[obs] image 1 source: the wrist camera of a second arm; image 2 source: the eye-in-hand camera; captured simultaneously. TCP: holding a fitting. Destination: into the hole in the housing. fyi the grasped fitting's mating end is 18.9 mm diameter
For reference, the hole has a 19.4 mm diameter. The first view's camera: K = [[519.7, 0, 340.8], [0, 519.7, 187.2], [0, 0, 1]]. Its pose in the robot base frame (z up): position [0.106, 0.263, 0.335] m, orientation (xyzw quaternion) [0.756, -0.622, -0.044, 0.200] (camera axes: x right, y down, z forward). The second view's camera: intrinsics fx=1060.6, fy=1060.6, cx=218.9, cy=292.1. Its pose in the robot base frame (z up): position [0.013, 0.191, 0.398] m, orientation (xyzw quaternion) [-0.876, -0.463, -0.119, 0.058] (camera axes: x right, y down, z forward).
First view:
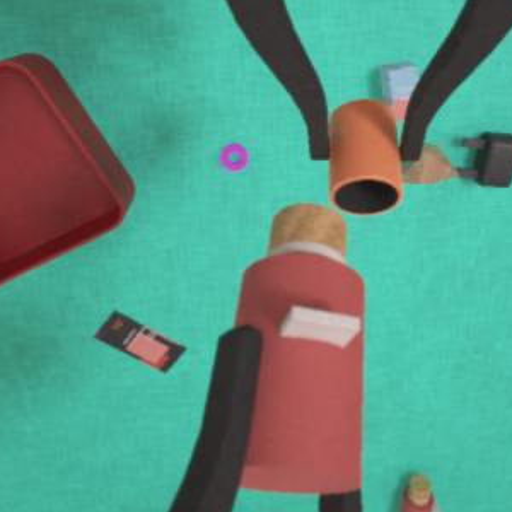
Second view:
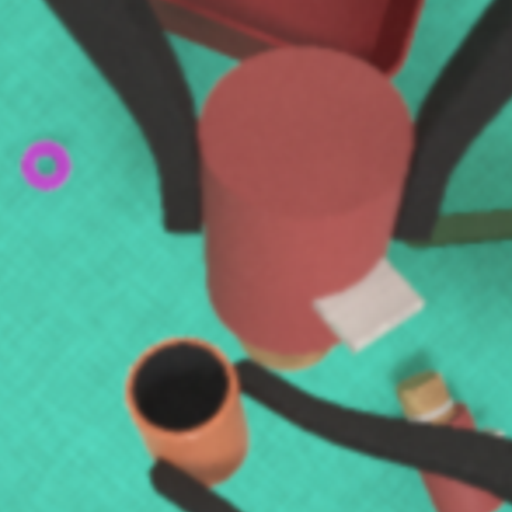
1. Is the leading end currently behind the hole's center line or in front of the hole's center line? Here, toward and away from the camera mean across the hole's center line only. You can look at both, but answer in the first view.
in front

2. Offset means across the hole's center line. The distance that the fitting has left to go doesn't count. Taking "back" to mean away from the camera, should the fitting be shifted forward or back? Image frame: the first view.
back

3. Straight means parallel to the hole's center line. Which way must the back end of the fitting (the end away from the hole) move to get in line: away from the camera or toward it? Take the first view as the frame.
Away from the camera

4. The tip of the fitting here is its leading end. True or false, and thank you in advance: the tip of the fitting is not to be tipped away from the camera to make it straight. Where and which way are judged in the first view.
True

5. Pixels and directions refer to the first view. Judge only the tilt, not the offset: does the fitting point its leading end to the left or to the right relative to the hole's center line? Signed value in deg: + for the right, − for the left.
3

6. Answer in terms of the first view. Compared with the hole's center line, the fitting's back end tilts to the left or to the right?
left
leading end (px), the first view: [309, 224]
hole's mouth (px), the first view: [366, 197]
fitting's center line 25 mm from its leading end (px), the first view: [300, 318]
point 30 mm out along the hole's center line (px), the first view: [370, 294]
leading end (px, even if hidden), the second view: [286, 325]
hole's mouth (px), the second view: [180, 386]
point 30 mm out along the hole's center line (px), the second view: [154, 314]
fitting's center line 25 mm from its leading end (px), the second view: [293, 253]
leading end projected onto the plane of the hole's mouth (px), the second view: [291, 366]
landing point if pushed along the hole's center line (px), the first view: [311, 167]

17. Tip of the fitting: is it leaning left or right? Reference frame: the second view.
Left.

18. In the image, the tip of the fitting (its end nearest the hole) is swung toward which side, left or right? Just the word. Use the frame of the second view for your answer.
left
